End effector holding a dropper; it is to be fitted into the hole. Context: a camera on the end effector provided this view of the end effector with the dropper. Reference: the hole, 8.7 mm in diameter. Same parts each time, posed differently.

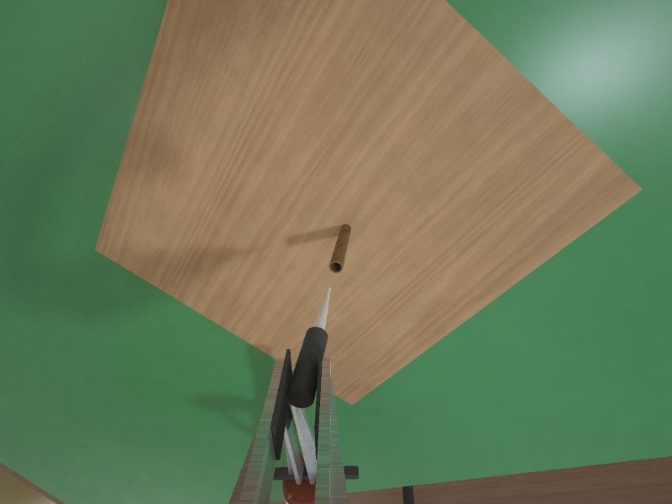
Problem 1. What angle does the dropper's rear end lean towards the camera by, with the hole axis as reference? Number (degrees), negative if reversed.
-0.3
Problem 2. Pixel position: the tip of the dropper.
[329, 288]

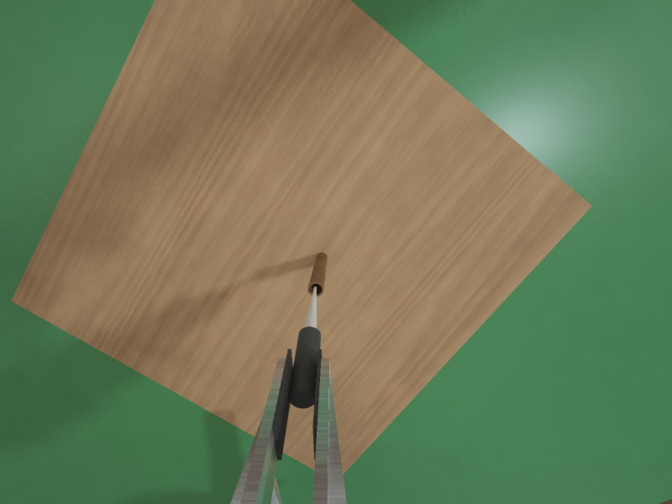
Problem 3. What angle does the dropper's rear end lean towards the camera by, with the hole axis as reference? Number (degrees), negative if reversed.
-12.7
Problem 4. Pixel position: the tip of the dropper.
[315, 287]

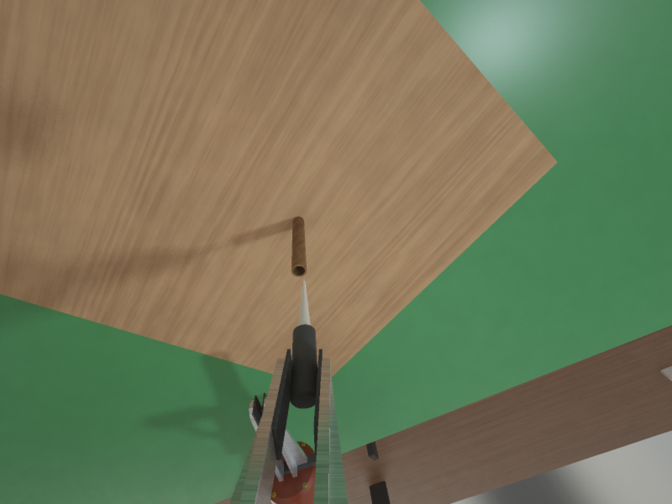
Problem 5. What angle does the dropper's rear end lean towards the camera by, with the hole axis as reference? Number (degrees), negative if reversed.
0.4
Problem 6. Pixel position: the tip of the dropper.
[303, 280]

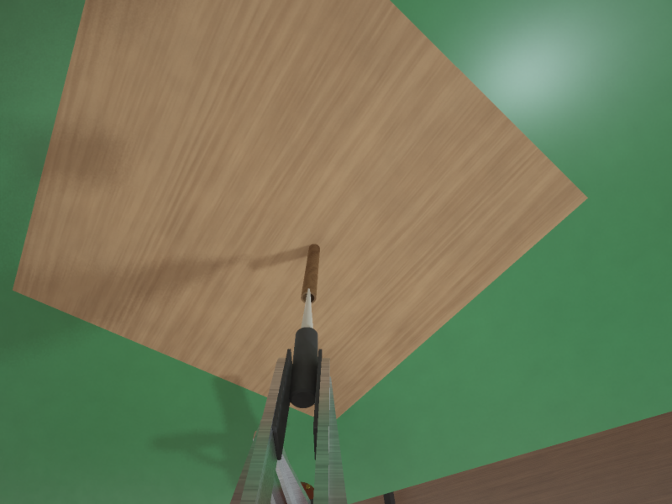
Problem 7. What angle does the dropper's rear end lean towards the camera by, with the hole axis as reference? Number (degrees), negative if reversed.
1.2
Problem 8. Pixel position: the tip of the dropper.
[308, 289]

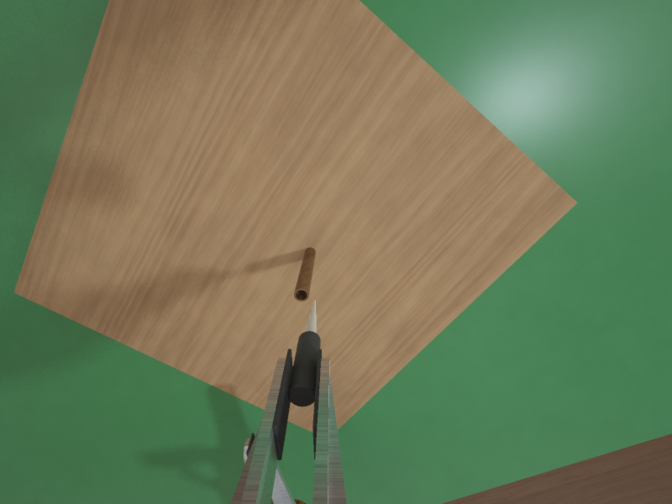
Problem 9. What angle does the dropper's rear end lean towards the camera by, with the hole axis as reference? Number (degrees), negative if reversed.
5.0
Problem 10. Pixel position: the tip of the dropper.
[314, 301]

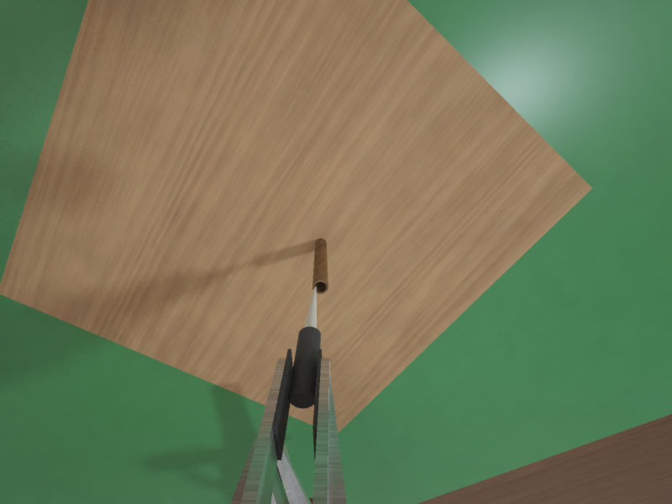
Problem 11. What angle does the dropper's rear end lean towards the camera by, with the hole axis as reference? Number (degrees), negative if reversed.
-3.5
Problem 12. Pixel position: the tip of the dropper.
[315, 287]

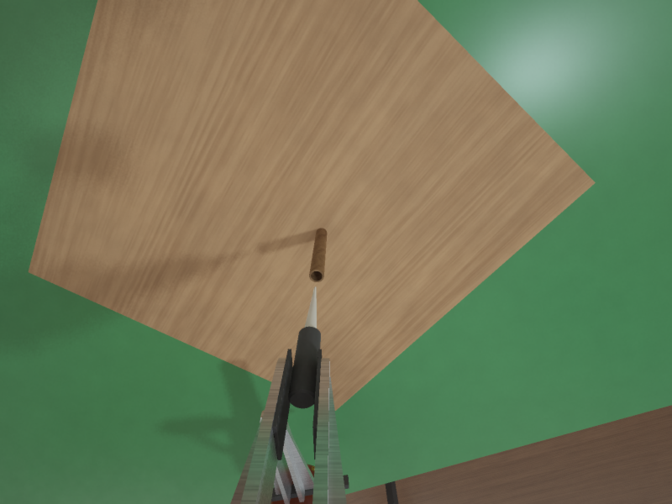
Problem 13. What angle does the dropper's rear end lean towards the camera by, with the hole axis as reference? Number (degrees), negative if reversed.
0.0
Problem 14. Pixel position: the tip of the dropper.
[315, 287]

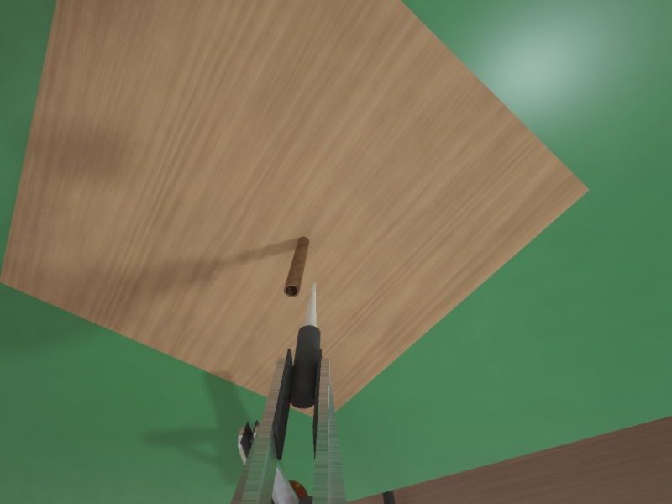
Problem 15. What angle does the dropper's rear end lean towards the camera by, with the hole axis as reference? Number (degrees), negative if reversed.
-2.7
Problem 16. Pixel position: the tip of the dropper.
[314, 283]
